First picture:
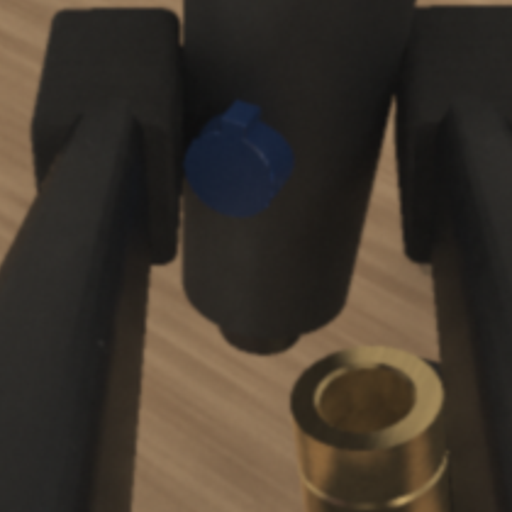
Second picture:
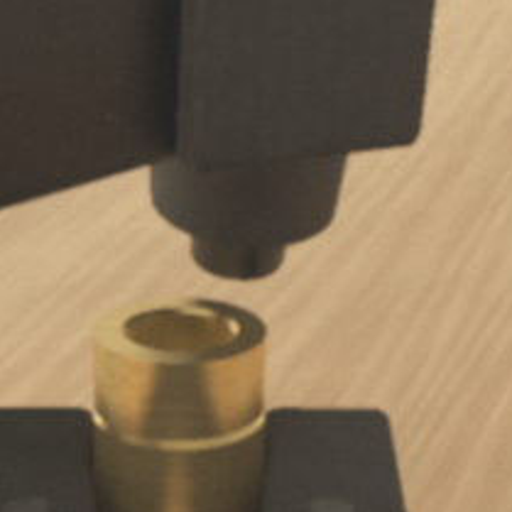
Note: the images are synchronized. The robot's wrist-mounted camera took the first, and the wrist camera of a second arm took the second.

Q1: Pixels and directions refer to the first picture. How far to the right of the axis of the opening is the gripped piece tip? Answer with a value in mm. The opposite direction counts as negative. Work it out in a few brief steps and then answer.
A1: Leading end at [260, 328], opening at [365, 396]
Gap along the axis ≈ 1.5 mm
Pushed straight in, it lands at [261, 341]
Its miss has a component of 96.1 px to the left
Scale that way ≈ 11.68 px/mm
Offset = 96.1 / 11.68 = 8.2 mm
Answer: -8.2
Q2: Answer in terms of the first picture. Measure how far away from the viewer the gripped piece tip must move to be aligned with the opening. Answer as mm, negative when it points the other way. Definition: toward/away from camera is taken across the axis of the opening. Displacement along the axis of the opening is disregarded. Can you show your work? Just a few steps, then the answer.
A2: The first picture: leading end at [260, 328], opening at [365, 396]
The second picture: leading end at [236, 256], opening at [179, 328]
Let g be the gap along the axis, d the offset away from the first picture's camera, and s the offset to the right in the first picture
s ≈ -8.2 mm
In the first picture it looks 6.8 mm out along the axis: 0.74 g + 0.68 d + 0.02 s = 6.8
In the second picture it looks 4.4 mm across the axis (right is positive): 0.91 d + 0.42 s = 4.4
Solving: g = 1.5 mm, d = 8.6 mm
Answer: -8.6
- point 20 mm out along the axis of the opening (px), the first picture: [345, 205]
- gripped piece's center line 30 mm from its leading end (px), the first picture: [294, 34]
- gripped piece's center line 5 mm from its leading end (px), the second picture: [243, 200]
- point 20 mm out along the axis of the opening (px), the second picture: [181, 55]
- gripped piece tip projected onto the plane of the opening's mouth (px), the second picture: [236, 275]
